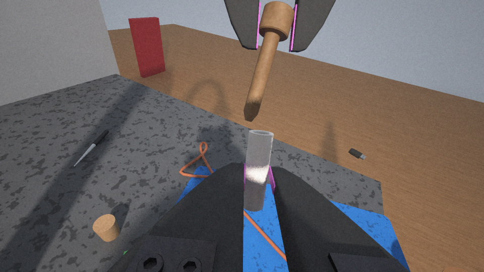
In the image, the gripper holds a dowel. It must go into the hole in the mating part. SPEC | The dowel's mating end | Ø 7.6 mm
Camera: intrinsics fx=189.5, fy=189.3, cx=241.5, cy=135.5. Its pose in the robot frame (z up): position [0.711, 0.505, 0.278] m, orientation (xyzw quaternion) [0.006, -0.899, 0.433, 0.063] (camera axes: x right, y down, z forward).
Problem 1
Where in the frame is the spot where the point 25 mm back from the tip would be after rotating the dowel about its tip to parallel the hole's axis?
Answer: (254, 69)
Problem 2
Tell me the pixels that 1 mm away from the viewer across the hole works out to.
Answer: 0.4
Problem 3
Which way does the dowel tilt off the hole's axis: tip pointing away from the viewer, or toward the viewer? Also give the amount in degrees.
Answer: toward, 5.9 degrees
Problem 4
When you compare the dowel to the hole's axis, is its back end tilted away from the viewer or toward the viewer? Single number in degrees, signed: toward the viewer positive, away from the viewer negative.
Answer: -5.9
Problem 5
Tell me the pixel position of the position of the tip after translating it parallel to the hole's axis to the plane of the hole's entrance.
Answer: (247, 131)
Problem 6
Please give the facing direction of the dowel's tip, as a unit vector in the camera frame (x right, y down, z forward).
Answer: [-0.27, 0.96, 0.12]
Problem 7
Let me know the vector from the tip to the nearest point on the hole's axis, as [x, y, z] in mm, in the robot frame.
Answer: [-7.6, -0.3, -0.3]
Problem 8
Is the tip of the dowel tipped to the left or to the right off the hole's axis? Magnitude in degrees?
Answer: left, 9.1 degrees
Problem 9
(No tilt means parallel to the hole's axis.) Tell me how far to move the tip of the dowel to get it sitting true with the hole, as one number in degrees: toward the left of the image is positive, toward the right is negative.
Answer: -9.1°
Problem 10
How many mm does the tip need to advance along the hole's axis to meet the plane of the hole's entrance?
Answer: 5 mm
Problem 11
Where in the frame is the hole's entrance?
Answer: (261, 132)
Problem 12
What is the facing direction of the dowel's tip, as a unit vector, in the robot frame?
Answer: [0.19, 0.49, -0.85]
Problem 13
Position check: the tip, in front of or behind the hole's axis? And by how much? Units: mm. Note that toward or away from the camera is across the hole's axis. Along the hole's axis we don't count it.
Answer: Can't tell exactly from this view: probably between 9 mm in front and 3 mm behind. I'd look again from closer, or from another side.
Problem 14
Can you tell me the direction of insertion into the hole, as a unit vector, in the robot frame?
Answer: [0.02, 0.44, -0.90]
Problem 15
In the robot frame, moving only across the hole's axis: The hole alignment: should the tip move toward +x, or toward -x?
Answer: -x
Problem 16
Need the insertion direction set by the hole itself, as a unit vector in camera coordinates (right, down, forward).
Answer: [-0.11, 0.97, 0.21]
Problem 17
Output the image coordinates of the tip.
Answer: (248, 121)
